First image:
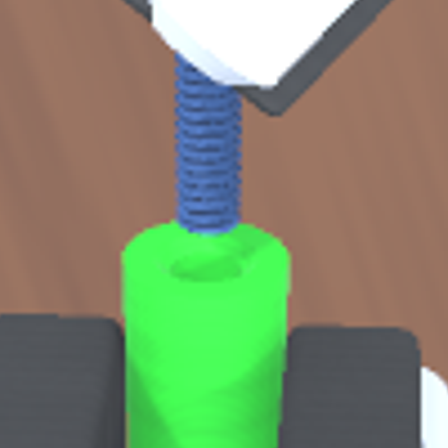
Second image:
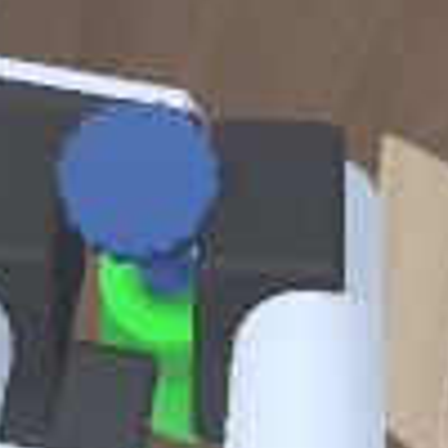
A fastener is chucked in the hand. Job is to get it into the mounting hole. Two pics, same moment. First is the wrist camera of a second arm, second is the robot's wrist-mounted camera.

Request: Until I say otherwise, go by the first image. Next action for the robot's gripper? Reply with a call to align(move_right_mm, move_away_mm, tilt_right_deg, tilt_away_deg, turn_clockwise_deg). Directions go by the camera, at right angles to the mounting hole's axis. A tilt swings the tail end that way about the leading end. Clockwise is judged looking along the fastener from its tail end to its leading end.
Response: align(-0.2, 0.0, 0, 1, 0)
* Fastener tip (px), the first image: (208, 221)
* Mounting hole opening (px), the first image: (206, 257)
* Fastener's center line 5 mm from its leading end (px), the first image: (208, 147)
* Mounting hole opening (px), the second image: (170, 273)
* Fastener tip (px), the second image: (168, 268)
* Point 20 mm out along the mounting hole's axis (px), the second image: (154, 214)
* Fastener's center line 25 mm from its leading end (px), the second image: (142, 190)
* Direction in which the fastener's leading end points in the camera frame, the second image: [-0.04, 0.22, 0.98]
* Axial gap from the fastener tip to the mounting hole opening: 2.5 mm
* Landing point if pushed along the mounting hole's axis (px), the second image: (169, 275)
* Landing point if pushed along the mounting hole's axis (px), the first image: (208, 257)
